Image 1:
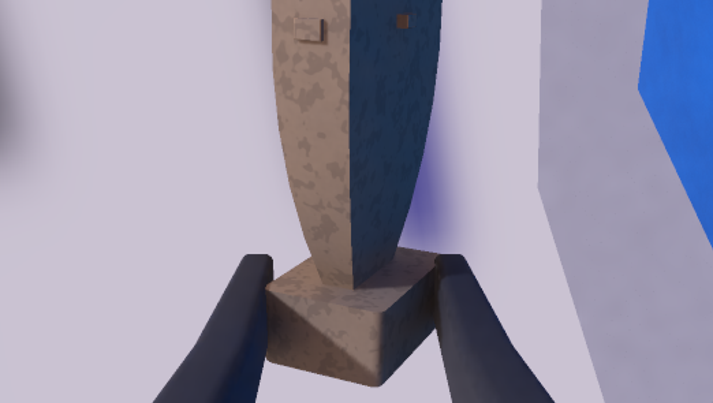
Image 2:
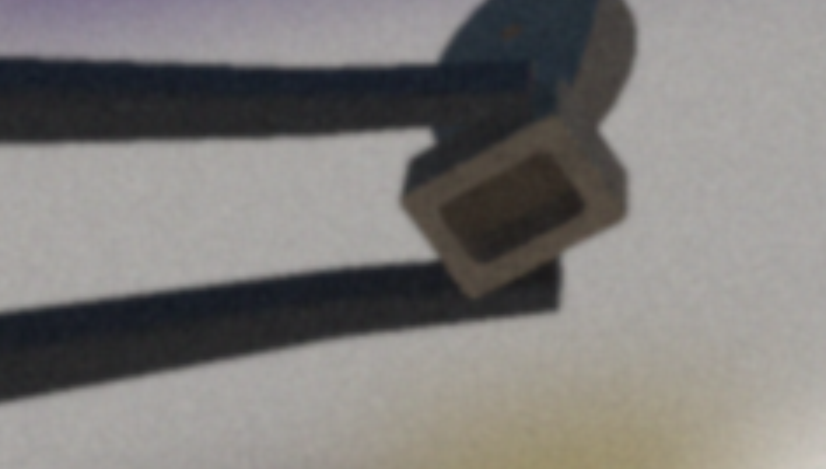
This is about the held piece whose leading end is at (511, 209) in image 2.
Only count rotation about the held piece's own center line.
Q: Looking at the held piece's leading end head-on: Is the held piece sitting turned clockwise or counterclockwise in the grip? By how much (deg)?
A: counterclockwise, 25°

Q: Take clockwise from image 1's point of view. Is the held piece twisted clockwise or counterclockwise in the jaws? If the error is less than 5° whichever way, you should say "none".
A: clockwise

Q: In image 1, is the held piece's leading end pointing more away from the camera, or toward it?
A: away

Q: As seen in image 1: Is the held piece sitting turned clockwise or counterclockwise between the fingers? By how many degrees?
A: clockwise, 25°
